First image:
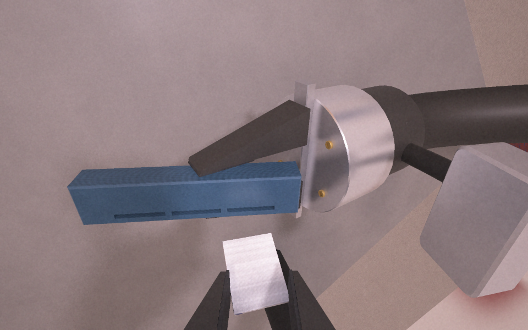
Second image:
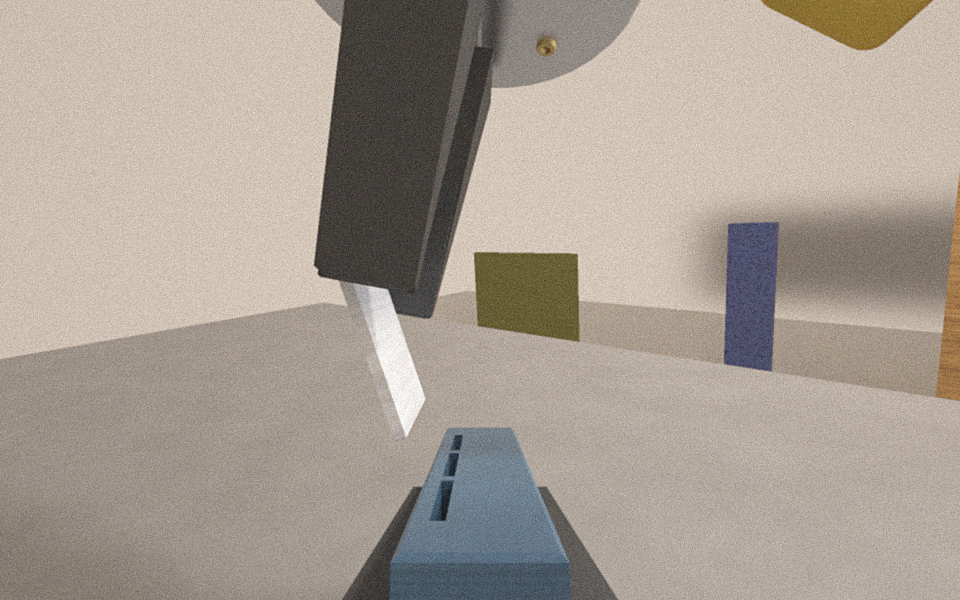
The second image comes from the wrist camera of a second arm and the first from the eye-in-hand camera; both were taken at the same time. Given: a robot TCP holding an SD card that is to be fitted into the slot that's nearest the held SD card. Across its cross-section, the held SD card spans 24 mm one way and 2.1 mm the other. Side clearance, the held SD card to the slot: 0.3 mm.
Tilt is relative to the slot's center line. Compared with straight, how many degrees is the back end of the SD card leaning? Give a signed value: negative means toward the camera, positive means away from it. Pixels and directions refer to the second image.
-7°
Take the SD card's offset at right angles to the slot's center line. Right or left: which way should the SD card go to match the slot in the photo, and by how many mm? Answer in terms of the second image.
Right, 6 mm
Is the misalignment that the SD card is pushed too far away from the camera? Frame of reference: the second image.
Yes
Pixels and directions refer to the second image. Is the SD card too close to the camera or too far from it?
Too far
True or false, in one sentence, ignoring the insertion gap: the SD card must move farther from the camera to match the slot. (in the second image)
False, it must not move farther from the camera.
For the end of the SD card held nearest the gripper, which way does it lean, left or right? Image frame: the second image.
left
